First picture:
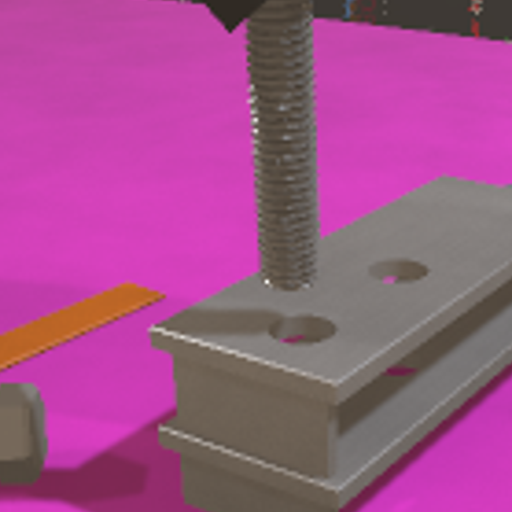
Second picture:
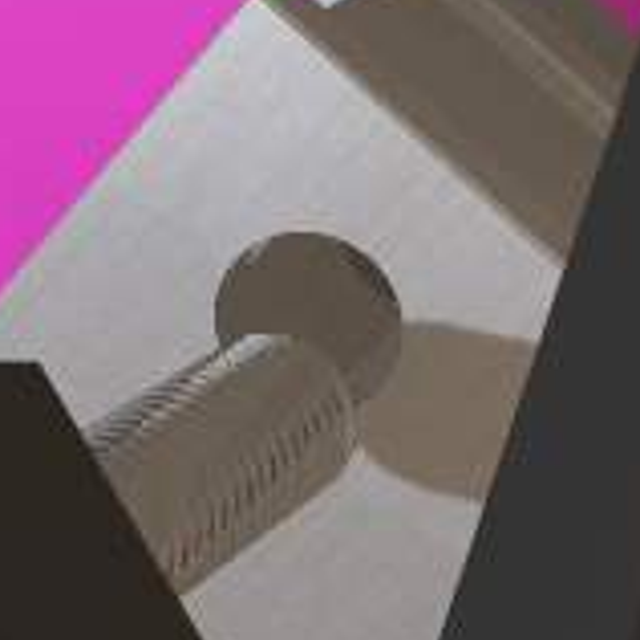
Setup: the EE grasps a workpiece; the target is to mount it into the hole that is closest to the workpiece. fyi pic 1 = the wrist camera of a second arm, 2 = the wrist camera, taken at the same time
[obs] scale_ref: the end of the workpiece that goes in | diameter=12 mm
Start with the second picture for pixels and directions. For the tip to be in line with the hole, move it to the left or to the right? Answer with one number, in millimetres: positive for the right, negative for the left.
-2
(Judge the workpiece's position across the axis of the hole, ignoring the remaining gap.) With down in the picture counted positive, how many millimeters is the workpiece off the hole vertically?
3 mm
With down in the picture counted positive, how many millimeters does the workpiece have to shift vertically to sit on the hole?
-3 mm
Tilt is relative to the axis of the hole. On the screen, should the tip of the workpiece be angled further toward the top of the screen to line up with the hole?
Yes
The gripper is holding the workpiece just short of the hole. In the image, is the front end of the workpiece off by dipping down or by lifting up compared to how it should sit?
down
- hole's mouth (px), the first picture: (302, 329)
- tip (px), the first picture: (291, 276)
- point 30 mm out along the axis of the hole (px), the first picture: (298, 180)
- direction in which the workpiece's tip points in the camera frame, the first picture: [-0.01, 0.85, 0.53]
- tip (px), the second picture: (271, 418)
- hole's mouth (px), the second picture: (306, 324)
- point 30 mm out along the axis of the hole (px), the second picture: (109, 486)
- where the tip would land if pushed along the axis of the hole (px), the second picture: (330, 367)
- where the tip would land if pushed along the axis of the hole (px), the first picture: (292, 323)
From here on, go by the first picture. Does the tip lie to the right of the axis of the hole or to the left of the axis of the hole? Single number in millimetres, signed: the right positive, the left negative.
-2
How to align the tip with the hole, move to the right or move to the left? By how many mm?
2 mm right
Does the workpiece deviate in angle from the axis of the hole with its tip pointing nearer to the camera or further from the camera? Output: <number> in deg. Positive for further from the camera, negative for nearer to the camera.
6.2
